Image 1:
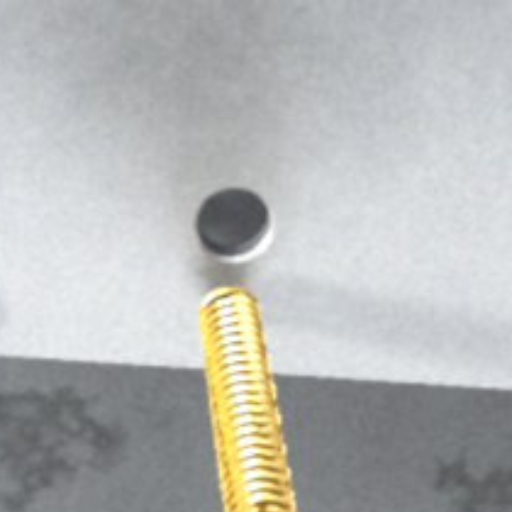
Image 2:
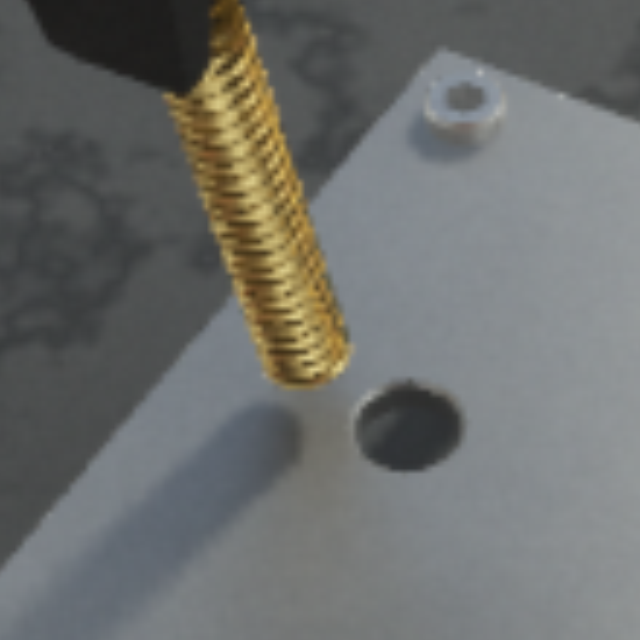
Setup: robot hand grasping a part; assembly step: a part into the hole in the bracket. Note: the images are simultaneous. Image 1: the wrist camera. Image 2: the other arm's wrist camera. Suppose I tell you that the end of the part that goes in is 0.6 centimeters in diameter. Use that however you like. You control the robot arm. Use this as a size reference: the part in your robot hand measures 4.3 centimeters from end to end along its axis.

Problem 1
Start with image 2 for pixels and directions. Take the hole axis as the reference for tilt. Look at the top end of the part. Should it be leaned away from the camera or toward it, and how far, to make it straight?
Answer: Toward the camera, 1.6 degrees

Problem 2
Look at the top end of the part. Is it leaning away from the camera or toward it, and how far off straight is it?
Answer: Away from the camera, 1.6 degrees

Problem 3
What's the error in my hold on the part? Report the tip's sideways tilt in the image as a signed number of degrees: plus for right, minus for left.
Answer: 7.9°

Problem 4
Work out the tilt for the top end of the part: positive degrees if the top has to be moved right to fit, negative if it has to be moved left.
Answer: +7.9°

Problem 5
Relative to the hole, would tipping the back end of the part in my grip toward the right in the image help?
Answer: Yes

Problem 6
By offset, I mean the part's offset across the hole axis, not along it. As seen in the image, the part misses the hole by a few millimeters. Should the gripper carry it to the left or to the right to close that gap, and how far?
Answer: To the right, 5.8 mm

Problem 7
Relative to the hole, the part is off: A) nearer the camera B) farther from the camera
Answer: B
